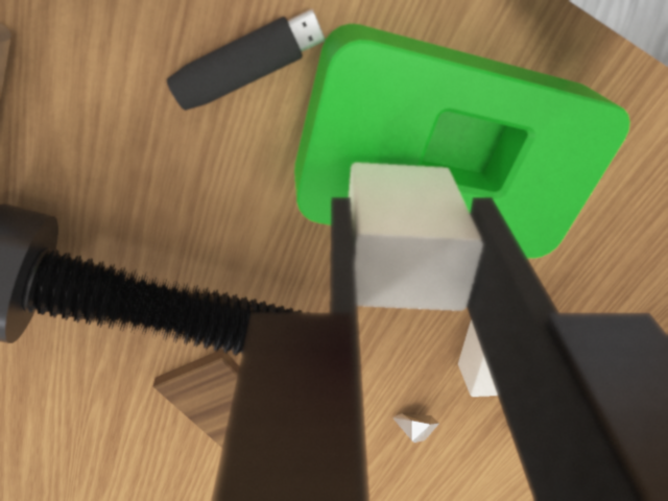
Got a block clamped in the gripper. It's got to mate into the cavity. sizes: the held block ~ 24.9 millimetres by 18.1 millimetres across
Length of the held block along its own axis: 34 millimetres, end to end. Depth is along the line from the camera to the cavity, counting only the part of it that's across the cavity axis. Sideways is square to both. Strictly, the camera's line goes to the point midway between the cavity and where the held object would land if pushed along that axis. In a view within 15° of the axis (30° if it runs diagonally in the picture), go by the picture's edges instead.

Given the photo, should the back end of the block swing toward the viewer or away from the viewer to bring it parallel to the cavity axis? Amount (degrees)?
Away, 5 degrees

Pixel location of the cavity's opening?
(474,156)

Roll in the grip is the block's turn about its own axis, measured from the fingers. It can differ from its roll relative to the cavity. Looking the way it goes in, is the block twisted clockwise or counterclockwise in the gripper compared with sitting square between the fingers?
It's twisted clockwise in the gripper.

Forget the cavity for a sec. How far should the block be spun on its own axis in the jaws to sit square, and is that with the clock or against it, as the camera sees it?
3 degrees against the clock

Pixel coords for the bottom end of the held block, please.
(396,197)

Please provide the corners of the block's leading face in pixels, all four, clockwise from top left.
(351,162), (450,167), (437,229), (346,224)

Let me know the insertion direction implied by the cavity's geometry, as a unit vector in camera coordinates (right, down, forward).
[-0.10, -0.58, 0.81]

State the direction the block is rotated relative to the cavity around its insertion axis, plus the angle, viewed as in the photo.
counterclockwise, 11°

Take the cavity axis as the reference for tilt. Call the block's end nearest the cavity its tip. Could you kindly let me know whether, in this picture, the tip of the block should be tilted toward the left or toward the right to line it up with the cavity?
The tip should be tilted toward the left.

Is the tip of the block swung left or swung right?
It's swung right.

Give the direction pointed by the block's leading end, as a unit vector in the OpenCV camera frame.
[0.00, -0.55, 0.83]

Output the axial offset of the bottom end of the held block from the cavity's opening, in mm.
8.8 mm

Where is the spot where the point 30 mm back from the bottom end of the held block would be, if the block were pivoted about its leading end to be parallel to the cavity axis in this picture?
(425,266)

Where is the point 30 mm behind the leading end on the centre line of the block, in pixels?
(411,262)

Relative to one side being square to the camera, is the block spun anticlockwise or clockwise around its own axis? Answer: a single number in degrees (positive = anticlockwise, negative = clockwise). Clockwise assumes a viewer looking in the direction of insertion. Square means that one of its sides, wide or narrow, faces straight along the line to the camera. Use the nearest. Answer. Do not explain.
-19
